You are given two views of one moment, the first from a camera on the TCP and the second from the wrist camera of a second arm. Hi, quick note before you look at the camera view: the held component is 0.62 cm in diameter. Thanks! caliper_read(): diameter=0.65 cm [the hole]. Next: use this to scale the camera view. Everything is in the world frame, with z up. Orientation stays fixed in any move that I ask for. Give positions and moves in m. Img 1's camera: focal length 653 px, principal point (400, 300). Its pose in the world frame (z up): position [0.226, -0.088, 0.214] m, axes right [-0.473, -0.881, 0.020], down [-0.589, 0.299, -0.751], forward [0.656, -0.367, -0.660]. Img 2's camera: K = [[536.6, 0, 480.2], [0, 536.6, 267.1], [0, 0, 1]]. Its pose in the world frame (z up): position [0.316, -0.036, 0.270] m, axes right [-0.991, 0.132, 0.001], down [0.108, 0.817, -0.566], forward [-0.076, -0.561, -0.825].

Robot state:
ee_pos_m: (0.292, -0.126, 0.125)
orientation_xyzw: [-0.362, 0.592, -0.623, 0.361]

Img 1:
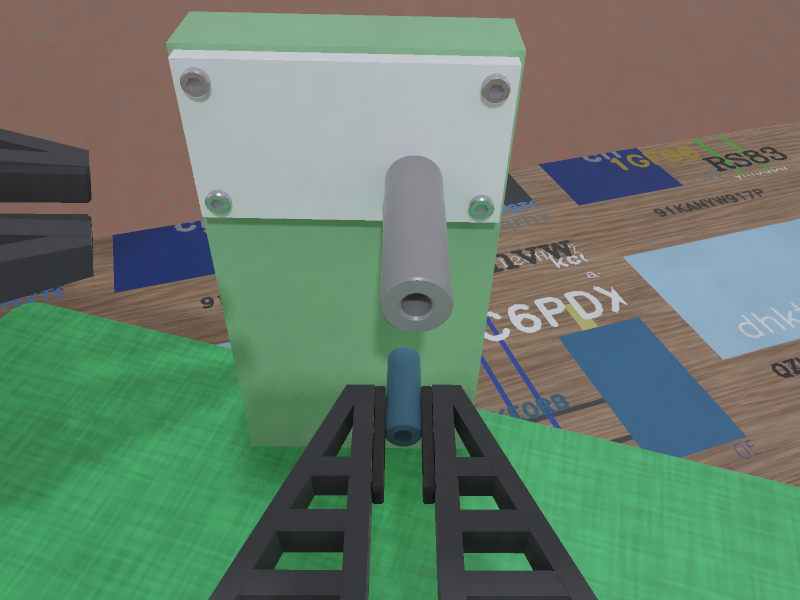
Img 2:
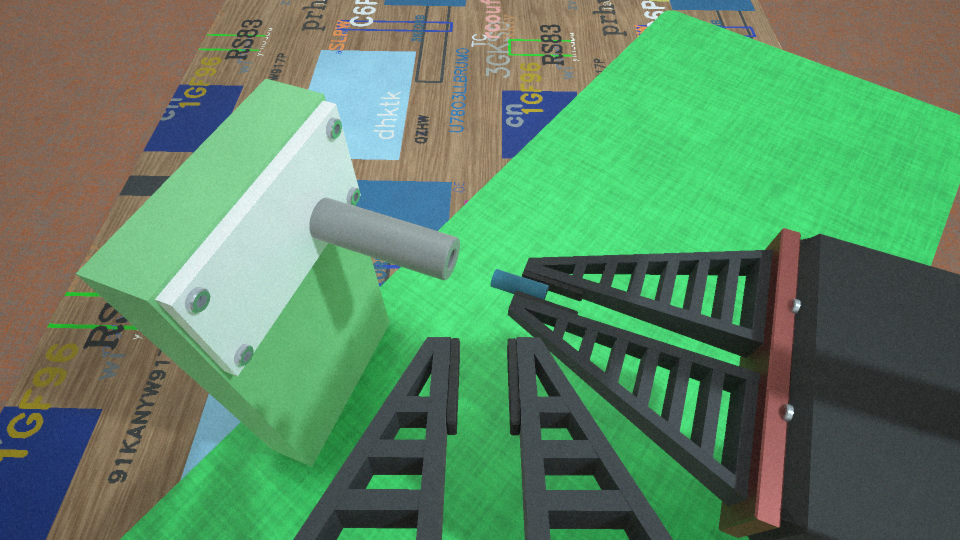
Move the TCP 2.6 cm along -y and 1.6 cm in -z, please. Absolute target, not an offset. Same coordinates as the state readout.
(0.292, -0.152, 0.109)
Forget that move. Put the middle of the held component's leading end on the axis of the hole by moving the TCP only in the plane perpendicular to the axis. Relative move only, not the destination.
(-0.001, -0.002, -0.001)
